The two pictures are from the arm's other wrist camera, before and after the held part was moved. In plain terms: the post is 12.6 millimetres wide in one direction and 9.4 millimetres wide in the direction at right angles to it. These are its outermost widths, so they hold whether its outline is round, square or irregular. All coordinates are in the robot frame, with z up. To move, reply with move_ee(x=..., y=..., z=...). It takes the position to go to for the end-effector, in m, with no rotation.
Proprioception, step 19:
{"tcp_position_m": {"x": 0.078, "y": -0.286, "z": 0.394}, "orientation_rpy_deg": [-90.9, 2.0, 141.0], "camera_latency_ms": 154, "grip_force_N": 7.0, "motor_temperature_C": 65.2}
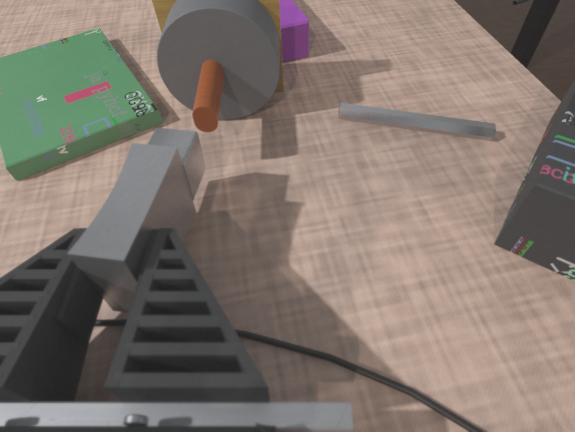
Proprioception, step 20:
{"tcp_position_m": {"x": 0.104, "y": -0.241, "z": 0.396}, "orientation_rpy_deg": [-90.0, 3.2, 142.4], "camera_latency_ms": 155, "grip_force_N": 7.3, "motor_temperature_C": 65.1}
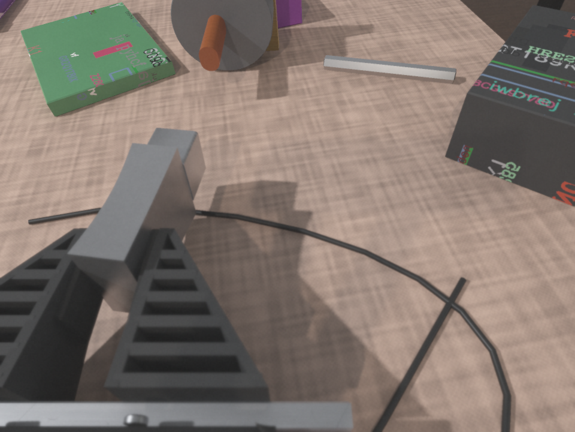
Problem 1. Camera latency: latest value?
155 ms
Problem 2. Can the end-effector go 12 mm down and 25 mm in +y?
move_ee(x=0.104, y=-0.216, z=0.384)
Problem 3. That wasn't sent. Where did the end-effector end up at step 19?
{"x": 0.078, "y": -0.286, "z": 0.394}
